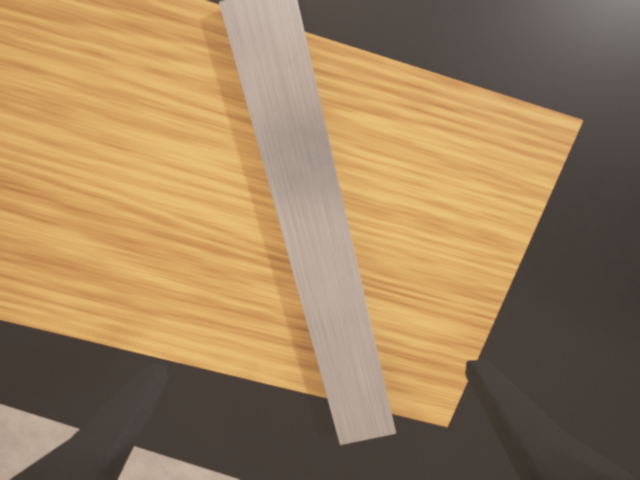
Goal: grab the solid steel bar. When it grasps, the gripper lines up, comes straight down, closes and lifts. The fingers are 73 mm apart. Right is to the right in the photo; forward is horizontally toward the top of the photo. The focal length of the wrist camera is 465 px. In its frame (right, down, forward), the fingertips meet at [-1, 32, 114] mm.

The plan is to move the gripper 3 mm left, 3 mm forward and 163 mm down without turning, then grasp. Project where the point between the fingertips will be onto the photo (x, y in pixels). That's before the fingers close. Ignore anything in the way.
[310, 205]

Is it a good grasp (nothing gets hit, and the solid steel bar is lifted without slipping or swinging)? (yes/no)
no

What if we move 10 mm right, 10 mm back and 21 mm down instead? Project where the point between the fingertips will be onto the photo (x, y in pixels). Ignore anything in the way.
[351, 359]

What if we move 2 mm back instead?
[316, 376]

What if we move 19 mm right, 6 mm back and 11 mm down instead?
[385, 365]
